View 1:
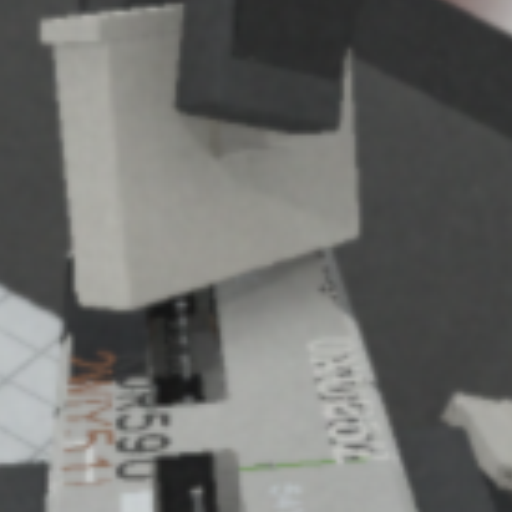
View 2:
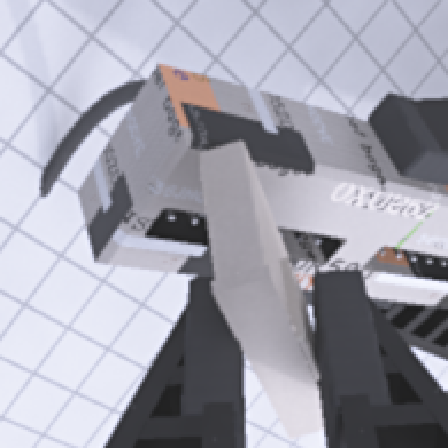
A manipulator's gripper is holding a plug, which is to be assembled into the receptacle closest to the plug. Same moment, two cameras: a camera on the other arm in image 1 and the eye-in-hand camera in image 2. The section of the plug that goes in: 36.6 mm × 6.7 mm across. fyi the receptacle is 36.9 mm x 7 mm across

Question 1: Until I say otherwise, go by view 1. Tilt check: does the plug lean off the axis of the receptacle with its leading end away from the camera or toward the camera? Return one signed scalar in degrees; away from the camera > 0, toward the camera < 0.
-11.3
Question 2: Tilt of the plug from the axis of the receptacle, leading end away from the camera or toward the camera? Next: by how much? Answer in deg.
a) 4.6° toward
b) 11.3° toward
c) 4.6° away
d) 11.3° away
b
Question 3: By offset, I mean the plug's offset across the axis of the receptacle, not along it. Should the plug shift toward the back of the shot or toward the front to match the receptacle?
Toward the front
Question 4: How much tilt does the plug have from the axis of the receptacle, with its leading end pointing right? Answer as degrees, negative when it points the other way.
0.1
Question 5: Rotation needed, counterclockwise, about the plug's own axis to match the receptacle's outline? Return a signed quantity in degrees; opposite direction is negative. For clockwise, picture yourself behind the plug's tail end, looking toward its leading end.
42.4
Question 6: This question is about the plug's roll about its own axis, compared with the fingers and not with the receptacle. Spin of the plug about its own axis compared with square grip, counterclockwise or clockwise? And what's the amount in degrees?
counterclockwise, 13.7°
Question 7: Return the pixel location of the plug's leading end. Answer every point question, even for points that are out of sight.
(229, 268)
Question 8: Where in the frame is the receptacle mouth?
(182, 316)
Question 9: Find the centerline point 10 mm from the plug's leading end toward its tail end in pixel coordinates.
(222, 169)
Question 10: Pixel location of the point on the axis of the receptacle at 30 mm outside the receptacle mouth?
(157, 18)
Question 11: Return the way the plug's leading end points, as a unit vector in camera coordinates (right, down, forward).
[0.07, 0.93, 0.35]
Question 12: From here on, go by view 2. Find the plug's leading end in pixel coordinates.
(254, 229)
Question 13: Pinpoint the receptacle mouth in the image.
(251, 238)
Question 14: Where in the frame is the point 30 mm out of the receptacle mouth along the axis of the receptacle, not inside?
(313, 396)
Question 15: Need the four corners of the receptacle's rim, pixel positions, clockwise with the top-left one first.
(163, 206), (349, 239), (325, 264), (142, 237)
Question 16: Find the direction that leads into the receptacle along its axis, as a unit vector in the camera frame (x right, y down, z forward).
[-0.32, -0.80, 0.50]
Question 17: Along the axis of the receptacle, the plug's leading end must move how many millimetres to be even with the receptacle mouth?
3.1 mm
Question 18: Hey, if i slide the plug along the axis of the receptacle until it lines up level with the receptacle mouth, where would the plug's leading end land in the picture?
(249, 214)
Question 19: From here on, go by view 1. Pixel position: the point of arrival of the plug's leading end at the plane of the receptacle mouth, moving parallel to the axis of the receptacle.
(231, 296)
